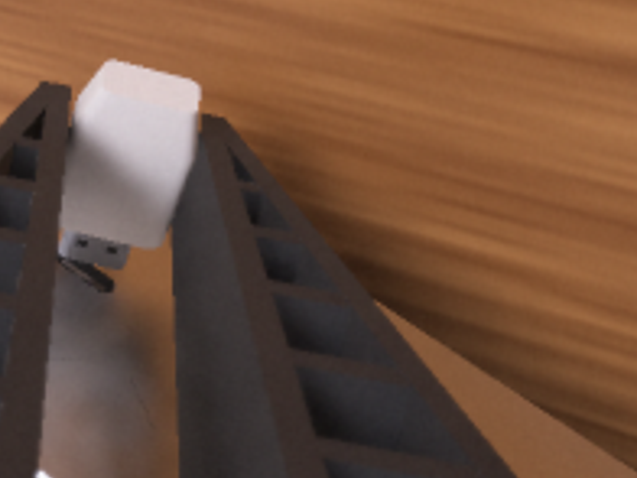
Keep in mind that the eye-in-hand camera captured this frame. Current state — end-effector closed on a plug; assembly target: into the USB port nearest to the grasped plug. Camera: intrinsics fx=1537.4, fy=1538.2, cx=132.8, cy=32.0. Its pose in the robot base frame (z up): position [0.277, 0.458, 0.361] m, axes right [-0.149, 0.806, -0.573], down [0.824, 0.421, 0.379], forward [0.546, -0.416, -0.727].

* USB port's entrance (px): (84,270)
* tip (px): (91,258)
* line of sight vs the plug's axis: 44.9 degrees
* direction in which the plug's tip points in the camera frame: [-0.25, 0.76, 0.60]
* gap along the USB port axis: 1.5 mm
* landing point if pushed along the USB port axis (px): (88,266)
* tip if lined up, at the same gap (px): (87,262)
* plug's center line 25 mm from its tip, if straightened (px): (137,100)

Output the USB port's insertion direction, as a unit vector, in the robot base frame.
[1.00, -0.09, 0.00]

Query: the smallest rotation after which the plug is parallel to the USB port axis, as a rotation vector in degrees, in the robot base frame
[0, 0, 2]

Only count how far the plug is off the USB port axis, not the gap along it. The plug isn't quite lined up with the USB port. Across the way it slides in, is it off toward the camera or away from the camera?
away

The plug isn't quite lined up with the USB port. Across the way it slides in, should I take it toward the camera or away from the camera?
toward

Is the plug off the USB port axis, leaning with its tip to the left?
yes

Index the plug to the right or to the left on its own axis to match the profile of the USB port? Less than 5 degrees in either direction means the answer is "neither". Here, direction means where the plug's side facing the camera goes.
left
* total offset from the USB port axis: 0.9 mm
